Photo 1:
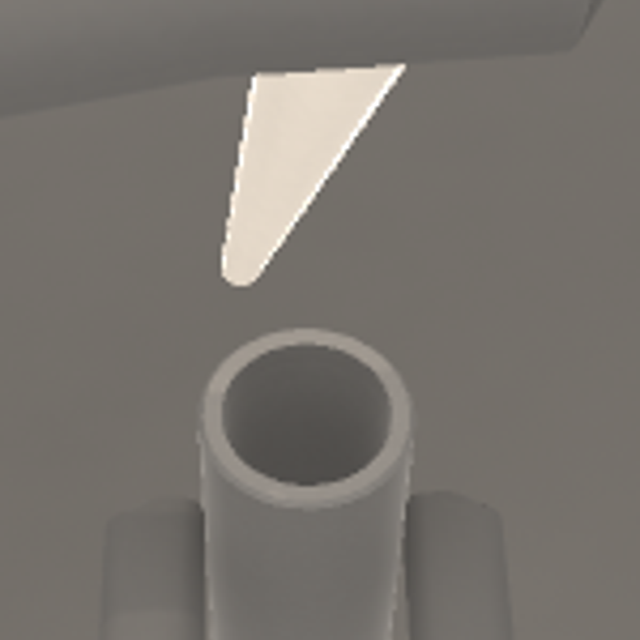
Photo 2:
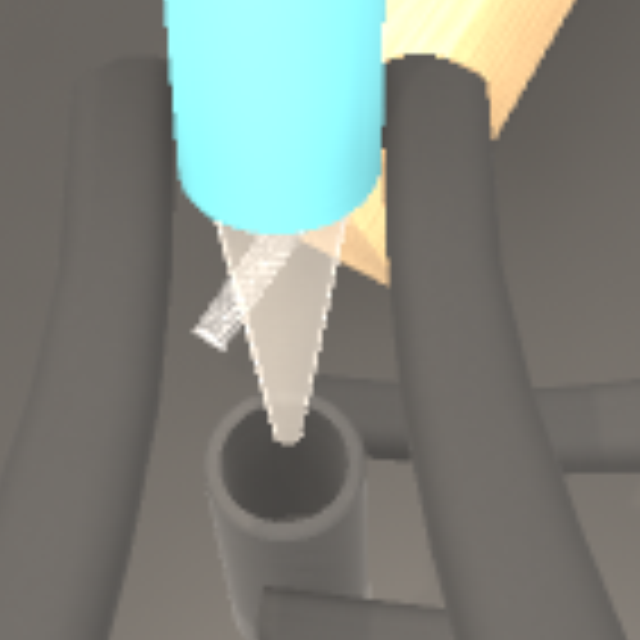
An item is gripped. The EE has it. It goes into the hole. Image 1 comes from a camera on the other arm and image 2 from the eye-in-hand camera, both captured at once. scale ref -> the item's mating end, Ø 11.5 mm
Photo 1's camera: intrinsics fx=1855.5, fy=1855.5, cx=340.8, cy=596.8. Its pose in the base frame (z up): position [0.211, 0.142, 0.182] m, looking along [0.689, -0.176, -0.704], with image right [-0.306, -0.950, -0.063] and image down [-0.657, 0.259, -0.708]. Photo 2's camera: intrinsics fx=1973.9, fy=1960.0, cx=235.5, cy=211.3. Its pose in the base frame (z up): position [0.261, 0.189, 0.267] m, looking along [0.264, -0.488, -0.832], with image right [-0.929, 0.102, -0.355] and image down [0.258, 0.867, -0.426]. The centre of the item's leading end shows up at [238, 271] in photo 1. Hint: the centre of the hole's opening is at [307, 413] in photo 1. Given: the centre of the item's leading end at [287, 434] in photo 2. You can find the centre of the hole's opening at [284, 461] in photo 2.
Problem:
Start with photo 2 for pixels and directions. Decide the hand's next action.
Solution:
Tilt the item's back end 3.0° left and 15.8° toward the camera, pivoting on its leading end. Move the item 0.6 mm left and 5.0 mm away from the camera. Then slide it straight in.
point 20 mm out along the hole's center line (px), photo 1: [311, 233]
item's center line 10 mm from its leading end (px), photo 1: [282, 164]
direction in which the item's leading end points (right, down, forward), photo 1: [-0.30, 0.49, 0.82]
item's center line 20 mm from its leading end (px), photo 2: [283, 279]
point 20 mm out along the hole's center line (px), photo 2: [274, 377]
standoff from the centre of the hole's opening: 18.7 mm
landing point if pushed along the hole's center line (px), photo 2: [296, 509]
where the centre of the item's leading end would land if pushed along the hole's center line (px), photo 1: [243, 436]
